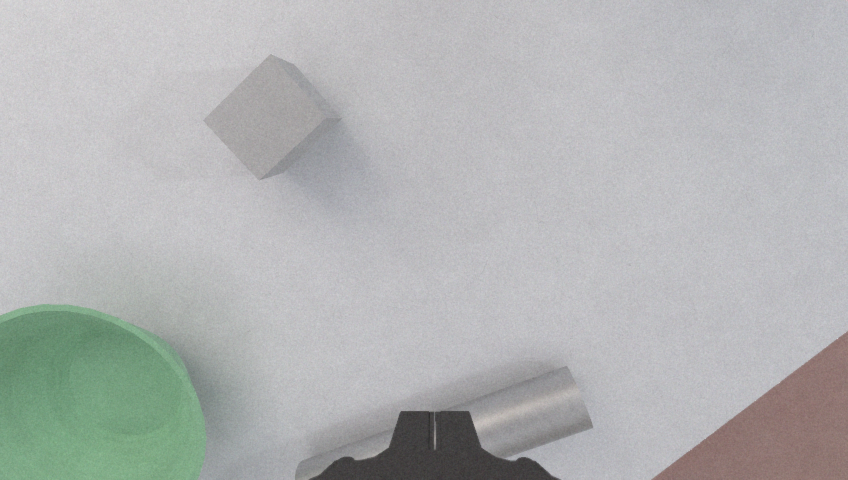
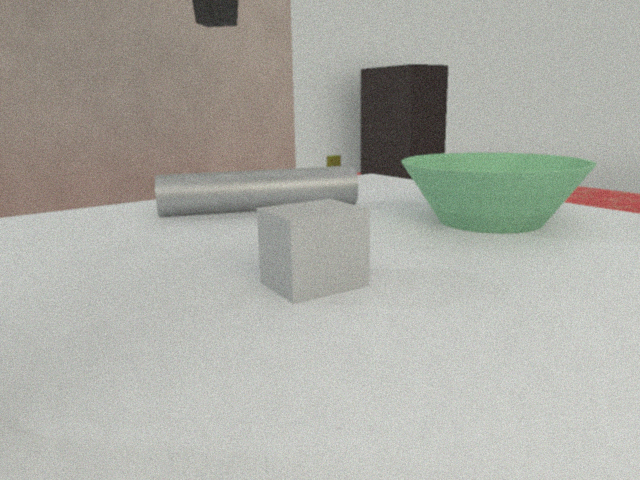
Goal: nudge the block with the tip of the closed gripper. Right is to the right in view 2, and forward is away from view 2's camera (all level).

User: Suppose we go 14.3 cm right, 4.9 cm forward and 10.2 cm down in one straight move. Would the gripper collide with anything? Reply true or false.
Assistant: true
